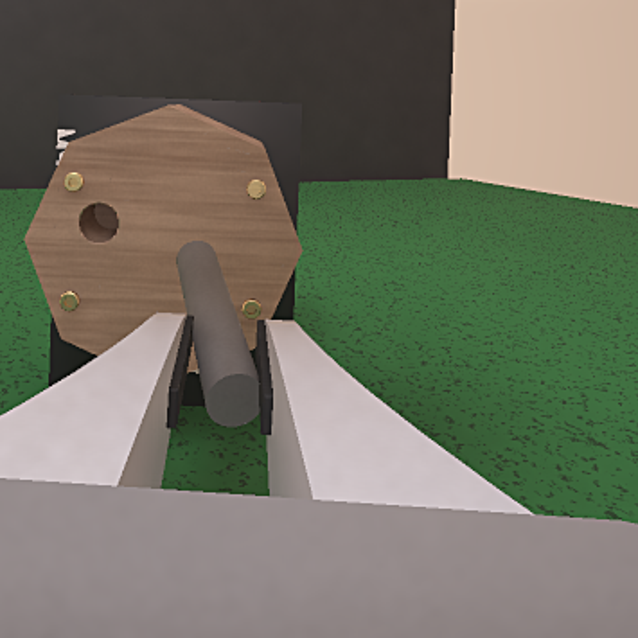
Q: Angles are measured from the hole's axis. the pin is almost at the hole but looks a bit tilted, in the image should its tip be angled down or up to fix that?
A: its tip should be angled down.

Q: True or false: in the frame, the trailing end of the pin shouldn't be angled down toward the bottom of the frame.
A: True

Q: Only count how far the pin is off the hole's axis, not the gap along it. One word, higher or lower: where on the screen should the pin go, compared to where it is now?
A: higher

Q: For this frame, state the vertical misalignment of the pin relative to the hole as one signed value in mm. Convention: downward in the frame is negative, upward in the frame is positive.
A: -5 mm

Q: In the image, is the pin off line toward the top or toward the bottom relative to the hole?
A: Toward the bottom

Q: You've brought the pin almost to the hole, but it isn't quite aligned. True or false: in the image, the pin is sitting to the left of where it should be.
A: False

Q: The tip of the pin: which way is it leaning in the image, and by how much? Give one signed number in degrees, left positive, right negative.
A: 10.6°

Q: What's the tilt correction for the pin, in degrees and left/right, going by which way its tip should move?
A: 10.6° right

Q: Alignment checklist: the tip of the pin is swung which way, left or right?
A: left
